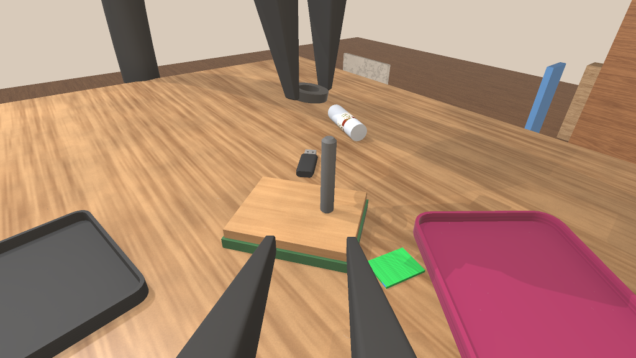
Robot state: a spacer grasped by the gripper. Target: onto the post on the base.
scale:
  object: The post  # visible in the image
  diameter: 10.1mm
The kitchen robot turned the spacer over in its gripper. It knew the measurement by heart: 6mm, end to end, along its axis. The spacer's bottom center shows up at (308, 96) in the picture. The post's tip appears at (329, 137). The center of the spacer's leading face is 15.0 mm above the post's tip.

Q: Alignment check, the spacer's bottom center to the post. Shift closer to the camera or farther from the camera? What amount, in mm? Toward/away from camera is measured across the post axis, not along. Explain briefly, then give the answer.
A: Bottom at (308, 96), post at (329, 137)
Gap along the axis ≈ 15.0 mm
Pushed straight on, it lands at (308, 116)
Its miss has a component of 20.8 px farther from the camera
Scale that way ≈ 0.57 px/mm
Offset = 20.8 / 0.57 = 36.5 mm
Answer: 36.5 mm closer
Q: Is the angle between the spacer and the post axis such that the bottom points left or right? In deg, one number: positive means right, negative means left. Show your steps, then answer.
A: Bottom at (308, 96)
10 mm back along its center line: (310, 83)
If it were straight, that would be at (308, 83)
The difference has a component of 2.0 px right
At about 1.41 px/mm, that's 2.0 / 1.41 = 1.4 mm
Its top leans asin(1.4 / 10) = 8° that way, so its bottom points left
Answer: -8
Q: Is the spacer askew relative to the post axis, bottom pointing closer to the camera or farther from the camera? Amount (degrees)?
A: 2° closer
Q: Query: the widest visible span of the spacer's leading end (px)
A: 39
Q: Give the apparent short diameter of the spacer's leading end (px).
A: 12
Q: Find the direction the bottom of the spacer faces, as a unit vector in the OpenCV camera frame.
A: [-0.15, 0.85, 0.50]
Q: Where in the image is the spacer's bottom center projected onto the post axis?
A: (329, 116)
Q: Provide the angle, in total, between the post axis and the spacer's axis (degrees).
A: 8
